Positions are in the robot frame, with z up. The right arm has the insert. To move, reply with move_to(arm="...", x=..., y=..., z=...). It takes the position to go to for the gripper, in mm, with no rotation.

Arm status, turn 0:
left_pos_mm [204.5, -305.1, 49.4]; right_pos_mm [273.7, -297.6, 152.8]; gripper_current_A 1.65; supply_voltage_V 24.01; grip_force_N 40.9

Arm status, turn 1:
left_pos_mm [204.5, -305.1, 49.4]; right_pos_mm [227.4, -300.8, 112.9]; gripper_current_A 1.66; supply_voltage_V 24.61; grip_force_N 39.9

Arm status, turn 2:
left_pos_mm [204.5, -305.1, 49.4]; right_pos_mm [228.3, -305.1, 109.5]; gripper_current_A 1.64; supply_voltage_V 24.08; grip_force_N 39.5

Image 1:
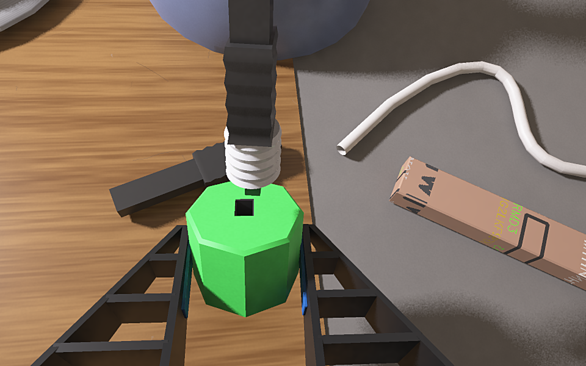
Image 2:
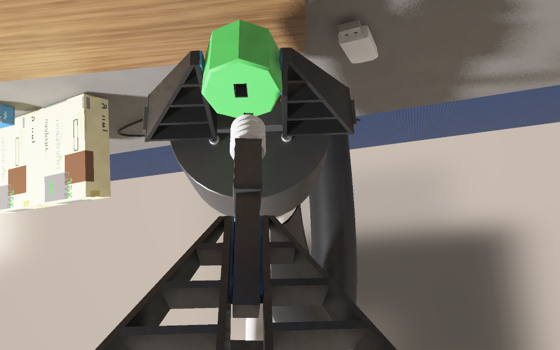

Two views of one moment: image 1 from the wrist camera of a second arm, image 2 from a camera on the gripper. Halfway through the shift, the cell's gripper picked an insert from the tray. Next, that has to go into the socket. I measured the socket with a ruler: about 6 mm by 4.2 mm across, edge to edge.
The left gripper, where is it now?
[204.5, -305.1, 49.4]
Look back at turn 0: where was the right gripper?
[273.7, -297.6, 152.8]
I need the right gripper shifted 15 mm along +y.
move_to(arm="right", x=228.3, y=-290.1, z=109.5)
